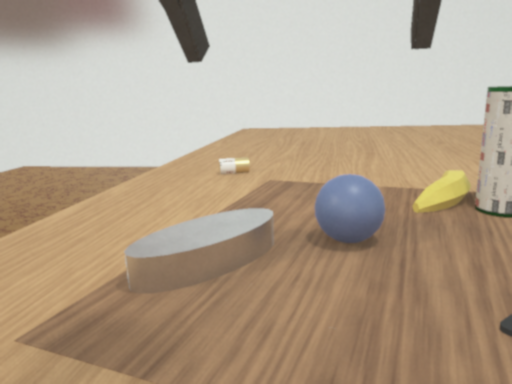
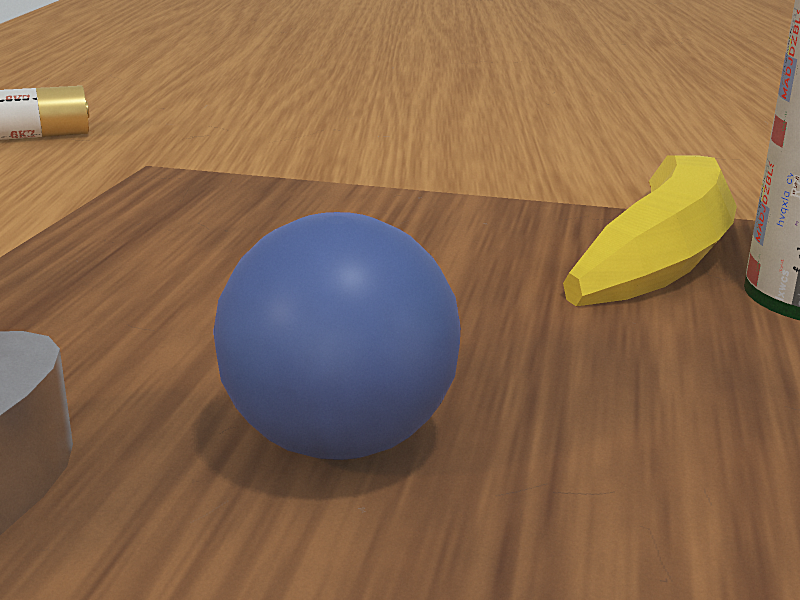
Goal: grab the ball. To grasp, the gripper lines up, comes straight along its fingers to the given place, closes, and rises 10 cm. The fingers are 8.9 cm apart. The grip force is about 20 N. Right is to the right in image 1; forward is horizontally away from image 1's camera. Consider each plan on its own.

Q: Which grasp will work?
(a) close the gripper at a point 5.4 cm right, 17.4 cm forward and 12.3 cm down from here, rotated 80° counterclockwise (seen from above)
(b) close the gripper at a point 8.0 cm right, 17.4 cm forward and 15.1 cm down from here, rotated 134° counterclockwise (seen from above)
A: (a)

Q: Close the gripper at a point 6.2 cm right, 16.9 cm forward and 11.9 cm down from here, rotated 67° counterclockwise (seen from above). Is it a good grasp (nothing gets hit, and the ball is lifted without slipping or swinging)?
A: Yes.

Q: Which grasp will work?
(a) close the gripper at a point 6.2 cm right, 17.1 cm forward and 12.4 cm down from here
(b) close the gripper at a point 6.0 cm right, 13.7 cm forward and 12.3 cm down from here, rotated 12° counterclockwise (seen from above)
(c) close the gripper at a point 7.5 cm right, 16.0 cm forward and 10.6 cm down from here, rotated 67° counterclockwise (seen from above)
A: (a)

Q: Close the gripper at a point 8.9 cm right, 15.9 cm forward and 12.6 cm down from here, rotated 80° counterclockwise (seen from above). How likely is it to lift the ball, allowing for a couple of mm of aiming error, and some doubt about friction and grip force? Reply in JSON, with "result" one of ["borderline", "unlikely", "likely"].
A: {"result": "unlikely"}
